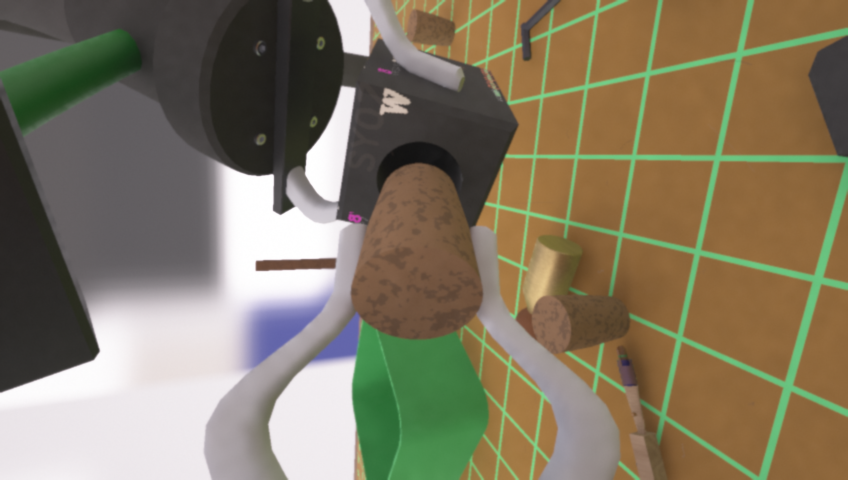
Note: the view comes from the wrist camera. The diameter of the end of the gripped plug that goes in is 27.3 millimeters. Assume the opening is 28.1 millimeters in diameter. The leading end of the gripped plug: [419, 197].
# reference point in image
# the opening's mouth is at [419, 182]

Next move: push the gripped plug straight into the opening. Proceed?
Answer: Yes. It's lined up and straight, so slide it straight in.
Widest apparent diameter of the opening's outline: 86 px
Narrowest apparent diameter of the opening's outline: 76 px
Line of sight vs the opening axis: 29°
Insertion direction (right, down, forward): [0.00, -0.61, 0.79]
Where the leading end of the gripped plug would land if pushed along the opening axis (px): [419, 182]
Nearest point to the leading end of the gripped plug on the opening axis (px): [419, 197]
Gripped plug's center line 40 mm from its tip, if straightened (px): [417, 290]
